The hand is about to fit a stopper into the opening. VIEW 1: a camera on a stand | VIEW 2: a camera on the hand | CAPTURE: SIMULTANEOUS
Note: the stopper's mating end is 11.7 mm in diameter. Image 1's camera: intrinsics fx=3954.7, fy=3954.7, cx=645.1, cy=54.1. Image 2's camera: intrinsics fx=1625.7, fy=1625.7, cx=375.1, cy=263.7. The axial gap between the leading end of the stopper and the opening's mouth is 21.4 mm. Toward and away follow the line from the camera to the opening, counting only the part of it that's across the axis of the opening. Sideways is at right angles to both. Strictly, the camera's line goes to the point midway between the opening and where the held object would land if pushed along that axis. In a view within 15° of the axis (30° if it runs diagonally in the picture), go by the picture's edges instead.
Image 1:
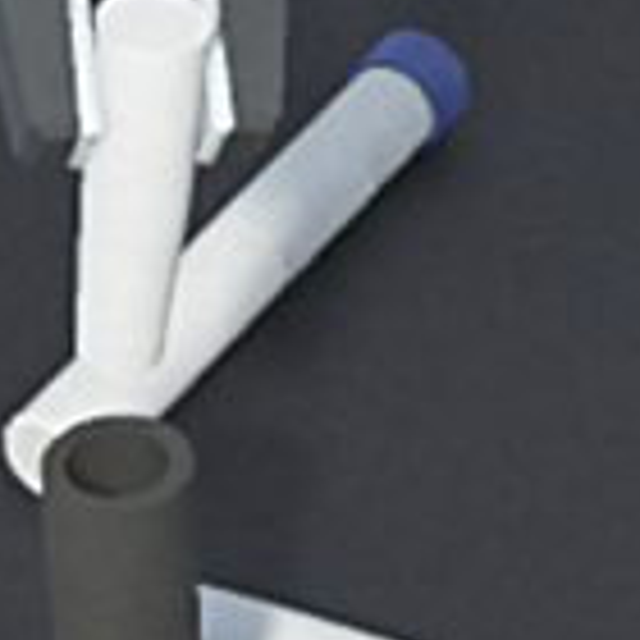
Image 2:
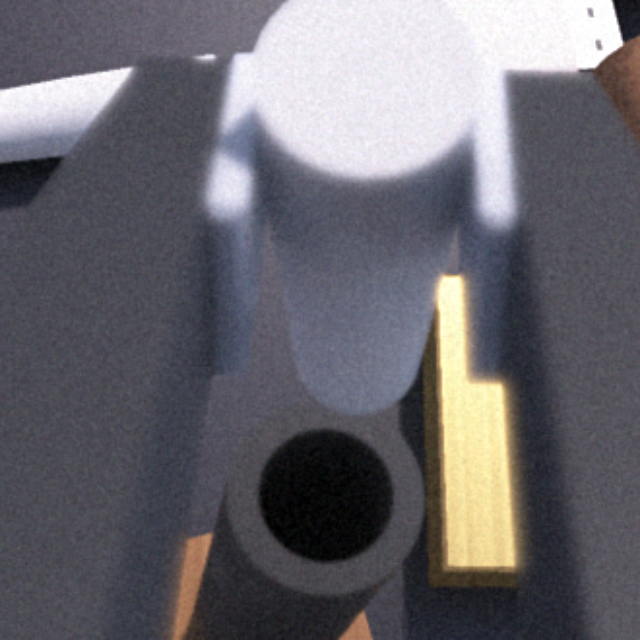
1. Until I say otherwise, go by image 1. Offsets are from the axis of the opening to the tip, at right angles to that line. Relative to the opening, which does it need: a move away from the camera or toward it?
away
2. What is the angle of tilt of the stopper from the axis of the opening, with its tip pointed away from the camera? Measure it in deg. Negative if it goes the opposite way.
0
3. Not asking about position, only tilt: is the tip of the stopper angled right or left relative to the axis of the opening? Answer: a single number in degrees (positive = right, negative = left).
-7
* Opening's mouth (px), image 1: x=116, y=462
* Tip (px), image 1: x=120, y=350
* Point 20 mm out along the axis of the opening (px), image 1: x=108, y=329
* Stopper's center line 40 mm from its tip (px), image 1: x=150, y=57
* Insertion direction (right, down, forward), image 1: [-0.03, 0.82, 0.57]
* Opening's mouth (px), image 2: x=326, y=495
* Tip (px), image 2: x=357, y=355
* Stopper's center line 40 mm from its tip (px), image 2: x=366, y=114
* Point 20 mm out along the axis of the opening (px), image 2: x=357, y=432
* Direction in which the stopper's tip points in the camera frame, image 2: [-0.02, 0.39, 0.92]
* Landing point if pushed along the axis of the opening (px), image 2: x=324, y=431
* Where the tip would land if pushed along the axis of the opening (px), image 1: x=128, y=494
